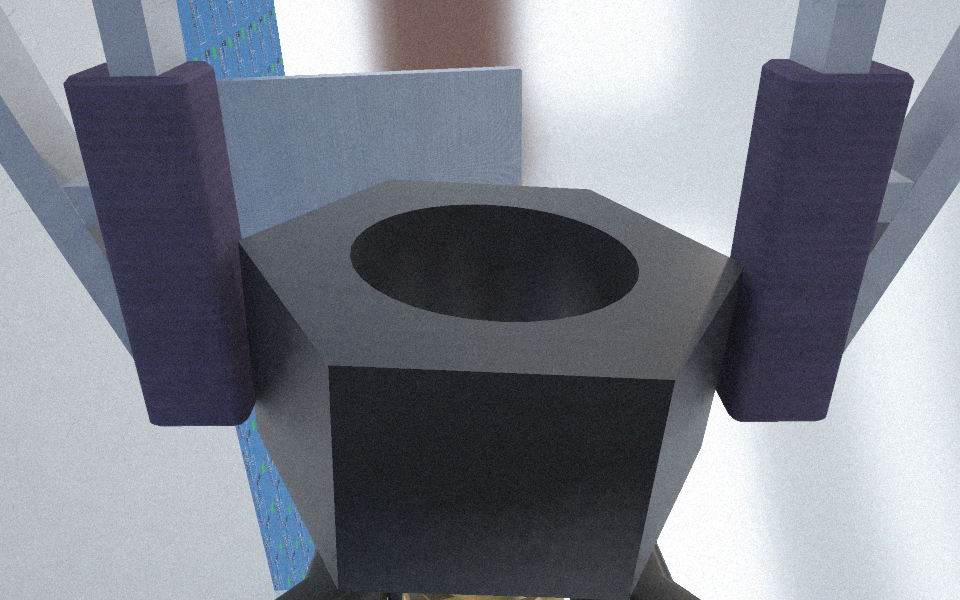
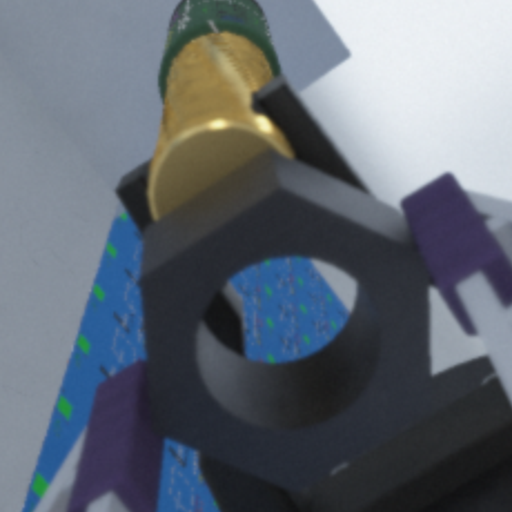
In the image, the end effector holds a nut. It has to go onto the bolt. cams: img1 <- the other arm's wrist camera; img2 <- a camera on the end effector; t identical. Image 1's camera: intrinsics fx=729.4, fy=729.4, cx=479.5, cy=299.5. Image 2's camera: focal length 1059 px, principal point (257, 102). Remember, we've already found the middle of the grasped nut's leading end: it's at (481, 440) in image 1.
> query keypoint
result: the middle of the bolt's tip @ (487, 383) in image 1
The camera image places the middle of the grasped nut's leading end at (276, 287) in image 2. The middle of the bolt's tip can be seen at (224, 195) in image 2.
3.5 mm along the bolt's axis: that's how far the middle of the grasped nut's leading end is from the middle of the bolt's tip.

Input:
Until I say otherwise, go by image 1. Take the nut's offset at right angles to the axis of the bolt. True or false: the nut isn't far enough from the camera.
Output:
True

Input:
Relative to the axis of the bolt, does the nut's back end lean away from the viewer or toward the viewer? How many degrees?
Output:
away, 0.2 degrees

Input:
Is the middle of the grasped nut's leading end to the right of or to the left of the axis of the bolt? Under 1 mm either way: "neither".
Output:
neither

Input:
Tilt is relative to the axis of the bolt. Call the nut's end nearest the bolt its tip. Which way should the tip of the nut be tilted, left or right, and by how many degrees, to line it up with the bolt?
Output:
Right, 2.0 degrees

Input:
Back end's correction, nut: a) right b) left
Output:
b

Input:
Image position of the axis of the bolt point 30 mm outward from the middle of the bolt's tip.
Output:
(495, 137)

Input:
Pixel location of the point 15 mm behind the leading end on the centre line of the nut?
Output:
(490, 307)

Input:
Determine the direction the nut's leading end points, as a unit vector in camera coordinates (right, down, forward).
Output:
[-0.06, 0.89, 0.45]

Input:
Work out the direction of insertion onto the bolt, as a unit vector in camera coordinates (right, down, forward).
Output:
[-0.02, 0.89, 0.46]

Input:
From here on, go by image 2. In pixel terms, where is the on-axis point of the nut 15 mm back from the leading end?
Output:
(285, 328)

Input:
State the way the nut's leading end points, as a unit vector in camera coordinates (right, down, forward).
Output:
[-0.07, -0.21, 0.97]

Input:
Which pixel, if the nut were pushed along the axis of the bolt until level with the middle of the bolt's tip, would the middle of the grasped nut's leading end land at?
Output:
(274, 278)

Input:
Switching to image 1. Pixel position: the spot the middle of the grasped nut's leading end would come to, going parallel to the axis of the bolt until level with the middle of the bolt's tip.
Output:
(480, 468)
